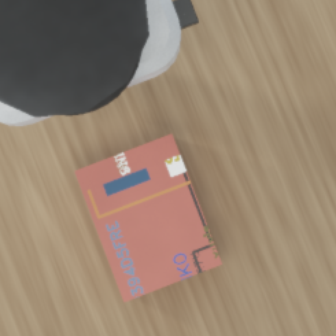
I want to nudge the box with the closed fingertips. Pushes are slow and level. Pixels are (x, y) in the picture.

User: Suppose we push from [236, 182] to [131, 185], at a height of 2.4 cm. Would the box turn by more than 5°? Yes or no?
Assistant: Yes
